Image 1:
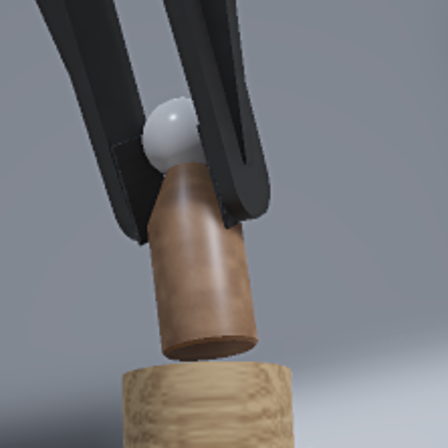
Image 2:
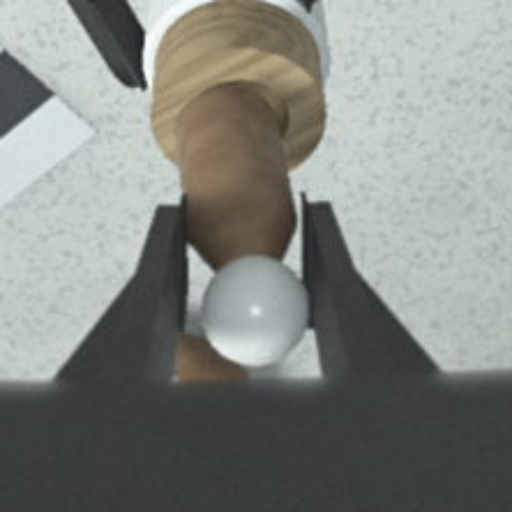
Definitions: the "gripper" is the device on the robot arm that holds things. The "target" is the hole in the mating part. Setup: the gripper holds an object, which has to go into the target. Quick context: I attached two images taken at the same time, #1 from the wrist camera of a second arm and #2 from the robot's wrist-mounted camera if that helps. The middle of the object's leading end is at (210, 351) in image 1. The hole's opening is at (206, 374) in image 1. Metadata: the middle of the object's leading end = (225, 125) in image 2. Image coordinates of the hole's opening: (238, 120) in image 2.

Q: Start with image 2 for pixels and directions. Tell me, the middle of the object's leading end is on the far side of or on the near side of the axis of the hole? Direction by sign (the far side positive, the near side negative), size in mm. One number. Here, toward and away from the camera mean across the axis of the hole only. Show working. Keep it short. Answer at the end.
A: Image 2: leading end at (225, 125), hole at (238, 120)
Image 1: leading end at (210, 351), hole at (206, 374)
Let g be the gap along the axis, d the offset away from image 2's camera, and s the offset to the right in image 2
s ≈ -1.8 mm
In image 2 it looks 0.7 mm out along the axis: 0.64 g + 0.77 d + 0.01 s = 0.7
In image 1 it looks 3.3 mm out along the axis: 0.99 g - 0.12 d - 0.07 s = 3.3
Solving: g = 3.0 mm, d = -1.6 mm
Answer: -1.6

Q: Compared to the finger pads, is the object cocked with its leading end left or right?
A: Left
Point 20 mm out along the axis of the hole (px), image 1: (201, 240)
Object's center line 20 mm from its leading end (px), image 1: (193, 219)
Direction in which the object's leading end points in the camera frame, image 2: [-0.11, -0.61, 0.79]
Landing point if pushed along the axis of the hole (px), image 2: (225, 111)
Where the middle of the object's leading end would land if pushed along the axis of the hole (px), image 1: (211, 372)

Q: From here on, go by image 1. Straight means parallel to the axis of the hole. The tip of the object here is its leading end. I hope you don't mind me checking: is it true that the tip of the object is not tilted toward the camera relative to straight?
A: No

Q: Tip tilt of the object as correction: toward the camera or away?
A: As correction, the tip should be tilted 2° away from the camera.
